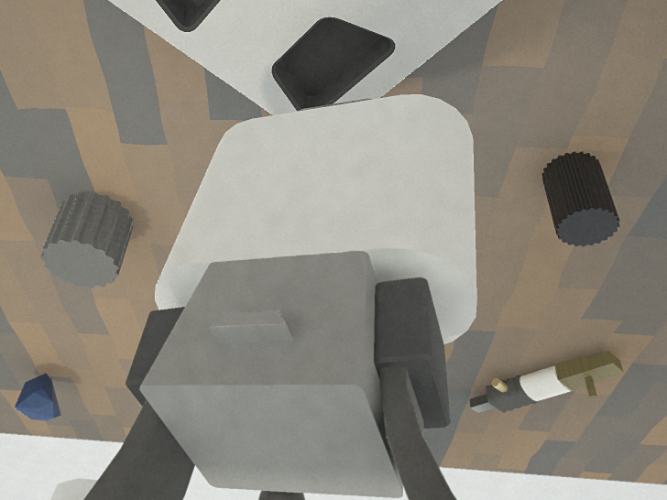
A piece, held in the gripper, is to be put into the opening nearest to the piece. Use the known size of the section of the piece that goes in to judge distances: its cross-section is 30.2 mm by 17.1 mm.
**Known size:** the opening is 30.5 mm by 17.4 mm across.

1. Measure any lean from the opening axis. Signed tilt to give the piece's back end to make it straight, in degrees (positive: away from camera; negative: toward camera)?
+5.3°
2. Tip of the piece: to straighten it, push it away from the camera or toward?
Toward
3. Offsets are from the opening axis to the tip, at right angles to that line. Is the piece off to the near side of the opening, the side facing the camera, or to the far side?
far
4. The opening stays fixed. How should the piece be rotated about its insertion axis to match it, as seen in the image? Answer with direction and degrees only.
counterclockwise 31.9 degrees
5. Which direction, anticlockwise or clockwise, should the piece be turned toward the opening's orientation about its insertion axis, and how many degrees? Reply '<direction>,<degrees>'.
anticlockwise,31.9
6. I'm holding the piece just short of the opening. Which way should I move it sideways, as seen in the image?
Left.
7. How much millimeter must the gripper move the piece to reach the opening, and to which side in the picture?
5.2 mm to the left
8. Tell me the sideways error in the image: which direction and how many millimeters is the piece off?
Right, 5.2 mm
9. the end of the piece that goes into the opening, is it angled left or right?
right
